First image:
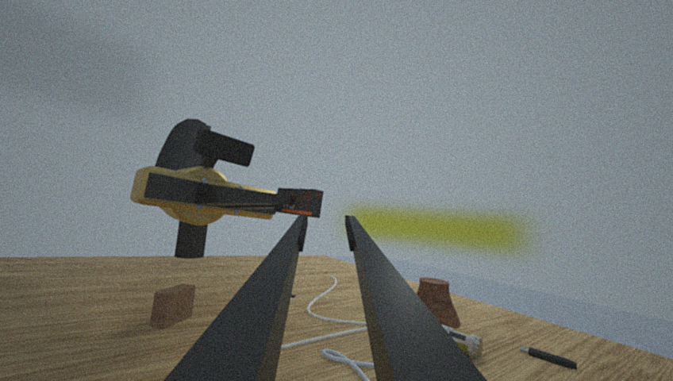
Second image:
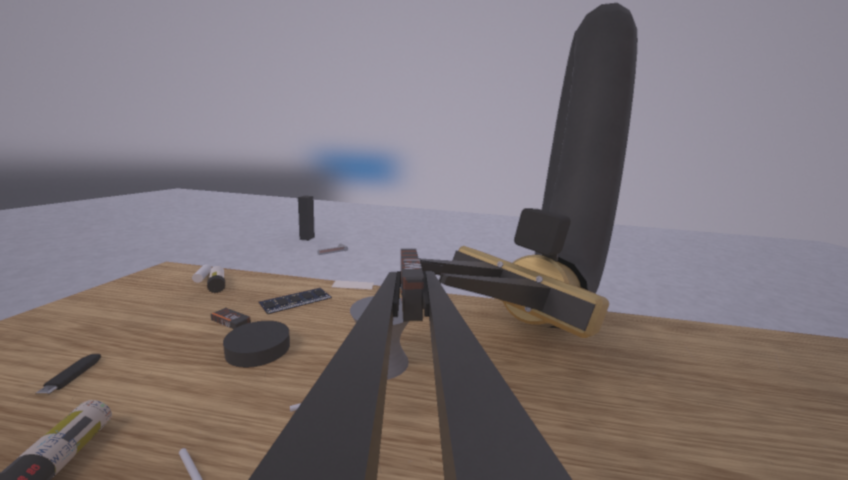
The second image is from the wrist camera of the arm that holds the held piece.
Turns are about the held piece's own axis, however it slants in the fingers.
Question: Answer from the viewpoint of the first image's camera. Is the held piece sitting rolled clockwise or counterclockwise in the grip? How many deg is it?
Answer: 0 deg
